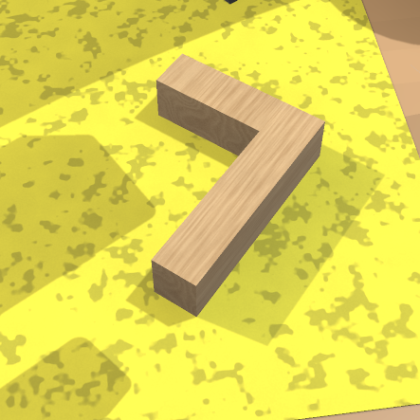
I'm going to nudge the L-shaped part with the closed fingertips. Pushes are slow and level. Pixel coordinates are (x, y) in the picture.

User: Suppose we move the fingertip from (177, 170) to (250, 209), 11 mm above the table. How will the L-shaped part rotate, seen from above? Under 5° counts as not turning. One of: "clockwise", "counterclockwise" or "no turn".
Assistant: counterclockwise
